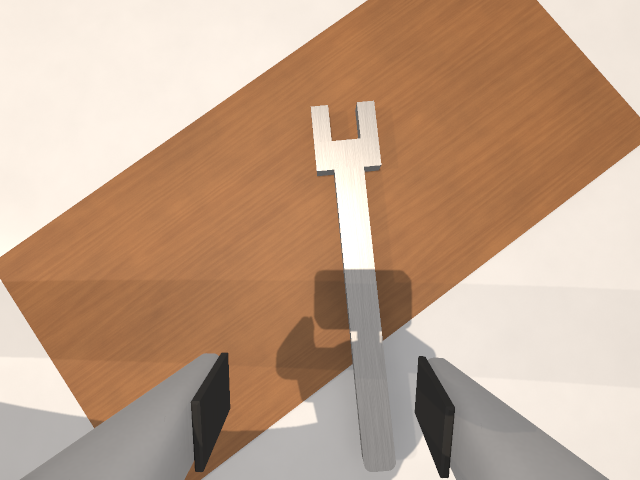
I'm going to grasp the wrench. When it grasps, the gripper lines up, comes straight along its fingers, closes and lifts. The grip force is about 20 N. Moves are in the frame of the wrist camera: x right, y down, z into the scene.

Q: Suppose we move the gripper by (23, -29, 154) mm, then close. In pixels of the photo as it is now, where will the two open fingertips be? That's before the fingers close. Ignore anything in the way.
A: (319, 249) and (384, 250)

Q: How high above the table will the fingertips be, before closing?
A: 7 mm

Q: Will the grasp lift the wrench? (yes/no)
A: yes
